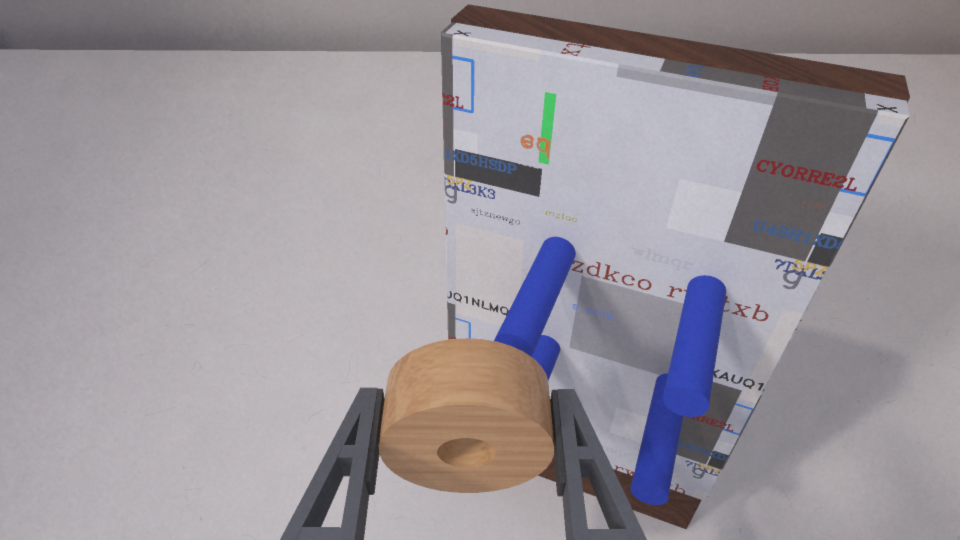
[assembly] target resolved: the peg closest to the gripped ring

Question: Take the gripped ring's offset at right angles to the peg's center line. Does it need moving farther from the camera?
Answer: No.
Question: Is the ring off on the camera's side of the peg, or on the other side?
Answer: the other side
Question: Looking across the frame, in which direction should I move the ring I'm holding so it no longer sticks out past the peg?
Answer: To the right.
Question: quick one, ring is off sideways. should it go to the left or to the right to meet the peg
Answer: to the right
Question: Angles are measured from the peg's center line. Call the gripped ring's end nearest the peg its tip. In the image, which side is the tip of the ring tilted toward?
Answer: Left
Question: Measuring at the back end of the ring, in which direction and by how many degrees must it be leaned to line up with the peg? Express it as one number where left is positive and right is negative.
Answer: +22°
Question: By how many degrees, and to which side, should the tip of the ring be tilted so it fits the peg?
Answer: 22° to the right
